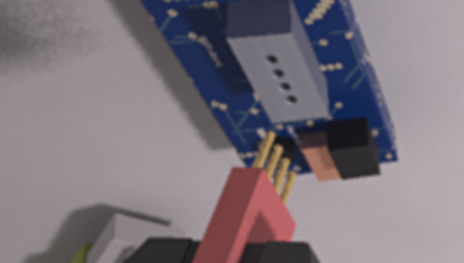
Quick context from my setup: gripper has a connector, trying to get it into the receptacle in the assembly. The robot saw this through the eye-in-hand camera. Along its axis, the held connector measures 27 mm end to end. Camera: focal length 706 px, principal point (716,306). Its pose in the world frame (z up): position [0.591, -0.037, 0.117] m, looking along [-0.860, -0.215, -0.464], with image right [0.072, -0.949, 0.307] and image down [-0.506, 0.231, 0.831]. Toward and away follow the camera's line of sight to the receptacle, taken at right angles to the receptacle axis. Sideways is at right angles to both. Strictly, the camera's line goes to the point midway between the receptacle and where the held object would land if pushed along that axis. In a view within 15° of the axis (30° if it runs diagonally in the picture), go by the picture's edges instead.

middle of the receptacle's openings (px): (281,80)
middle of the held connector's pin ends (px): (281,154)
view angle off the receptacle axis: 41°
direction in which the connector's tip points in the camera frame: [-0.05, -0.85, 0.53]
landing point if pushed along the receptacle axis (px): (279,68)
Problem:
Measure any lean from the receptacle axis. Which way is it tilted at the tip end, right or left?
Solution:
right
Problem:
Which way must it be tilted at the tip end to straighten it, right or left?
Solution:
left
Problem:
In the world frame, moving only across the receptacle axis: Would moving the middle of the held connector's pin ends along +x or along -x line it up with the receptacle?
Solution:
-x
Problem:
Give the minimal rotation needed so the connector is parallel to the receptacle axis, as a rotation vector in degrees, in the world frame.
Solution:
[15, -2, 0]
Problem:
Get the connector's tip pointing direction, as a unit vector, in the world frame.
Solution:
[-0.03, -0.26, -0.97]
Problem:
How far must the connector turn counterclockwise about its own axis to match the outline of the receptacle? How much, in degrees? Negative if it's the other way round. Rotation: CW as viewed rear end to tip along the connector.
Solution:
0
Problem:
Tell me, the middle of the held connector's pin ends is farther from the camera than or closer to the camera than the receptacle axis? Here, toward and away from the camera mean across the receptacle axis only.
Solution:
closer
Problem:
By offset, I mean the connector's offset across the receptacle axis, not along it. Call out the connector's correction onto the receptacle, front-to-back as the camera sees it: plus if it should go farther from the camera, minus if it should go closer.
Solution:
+2.2 mm
